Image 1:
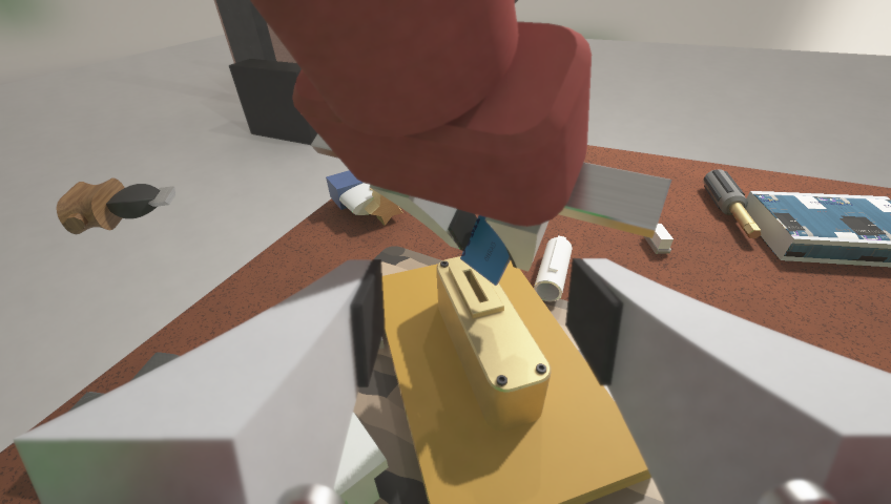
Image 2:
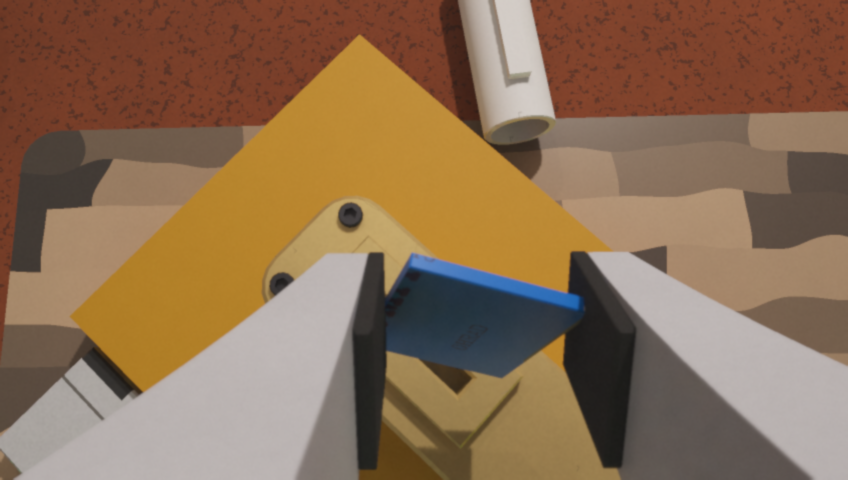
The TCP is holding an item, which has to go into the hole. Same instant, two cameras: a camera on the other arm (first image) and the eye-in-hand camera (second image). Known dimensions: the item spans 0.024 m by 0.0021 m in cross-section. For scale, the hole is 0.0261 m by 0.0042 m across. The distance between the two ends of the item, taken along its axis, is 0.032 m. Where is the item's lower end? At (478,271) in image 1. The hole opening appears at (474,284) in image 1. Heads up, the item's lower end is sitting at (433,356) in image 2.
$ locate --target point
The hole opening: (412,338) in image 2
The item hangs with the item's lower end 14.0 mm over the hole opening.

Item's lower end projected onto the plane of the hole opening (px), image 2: (432,360)
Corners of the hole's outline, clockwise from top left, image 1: (463,271), (470,269), (487,300), (480,302)
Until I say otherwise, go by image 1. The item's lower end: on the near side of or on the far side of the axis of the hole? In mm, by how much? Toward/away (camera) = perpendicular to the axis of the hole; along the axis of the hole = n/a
Near side, 5.2 mm
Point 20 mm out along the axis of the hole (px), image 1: (475,256)
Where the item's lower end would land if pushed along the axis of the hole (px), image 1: (477,291)
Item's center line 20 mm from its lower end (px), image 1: (493,240)
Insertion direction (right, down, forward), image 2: [0.00, 0.22, 0.98]
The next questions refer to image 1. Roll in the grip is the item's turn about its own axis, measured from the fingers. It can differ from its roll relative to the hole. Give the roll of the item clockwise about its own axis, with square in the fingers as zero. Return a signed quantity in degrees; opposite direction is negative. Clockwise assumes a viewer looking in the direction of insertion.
9.4
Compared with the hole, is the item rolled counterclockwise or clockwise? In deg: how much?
Counterclockwise, 31.7 degrees
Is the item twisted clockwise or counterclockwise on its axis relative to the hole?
Counterclockwise
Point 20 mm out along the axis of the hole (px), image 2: (410,328)
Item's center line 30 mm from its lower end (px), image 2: (497,289)
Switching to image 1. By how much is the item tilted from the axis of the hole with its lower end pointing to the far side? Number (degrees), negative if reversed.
-6.1
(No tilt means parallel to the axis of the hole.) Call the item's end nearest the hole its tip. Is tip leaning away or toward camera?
toward
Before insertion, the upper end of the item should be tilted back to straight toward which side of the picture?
Left
